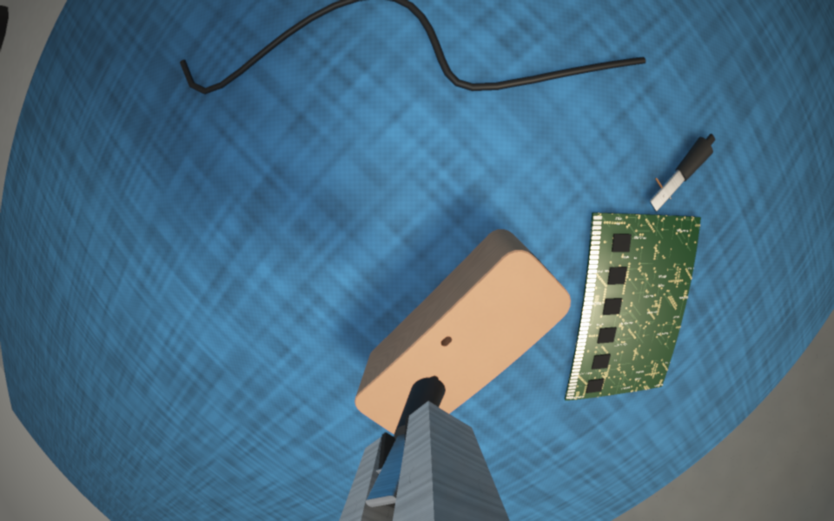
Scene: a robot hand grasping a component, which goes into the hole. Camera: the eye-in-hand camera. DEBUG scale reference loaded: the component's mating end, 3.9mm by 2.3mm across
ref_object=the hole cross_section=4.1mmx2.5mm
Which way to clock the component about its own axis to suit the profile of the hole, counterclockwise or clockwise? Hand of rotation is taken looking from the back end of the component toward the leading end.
Counterclockwise

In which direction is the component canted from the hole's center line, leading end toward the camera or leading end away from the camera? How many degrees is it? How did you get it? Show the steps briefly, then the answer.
Leading end at x=432, y=380
30 mm back along its center line: x=406, y=443
If it were straight, that would be at x=428, y=461
The difference has a component of 14.8 px toward the camera
At about 3.07 px/mm, that's 14.8 / 3.07 = 4.8 mm
Its back end leans asin(4.8 / 30) = 9° that way, so its leading end points away from the camera
Final answer: 9° away

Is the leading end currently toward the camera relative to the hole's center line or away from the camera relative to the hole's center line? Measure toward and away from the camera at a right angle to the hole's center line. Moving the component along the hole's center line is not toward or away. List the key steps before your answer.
Leading end at x=432, y=380, hole at x=446, y=341
Gap along the axis ≈ 18.3 mm
Pushed straight in, it lands at x=433, y=346
Its miss has a component of 5.4 px away from the camera
Scale that way ≈ 2.64 px/mm
Offset = 5.4 / 2.64 = 2.0 mm
Final answer: Away

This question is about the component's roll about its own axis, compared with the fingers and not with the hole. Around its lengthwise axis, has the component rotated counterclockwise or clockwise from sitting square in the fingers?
Clockwise
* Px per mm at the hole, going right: 3.1
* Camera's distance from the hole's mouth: 11.3 cm
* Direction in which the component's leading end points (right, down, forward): [0.21, -0.13, 0.97]
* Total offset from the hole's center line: 4.6 mm
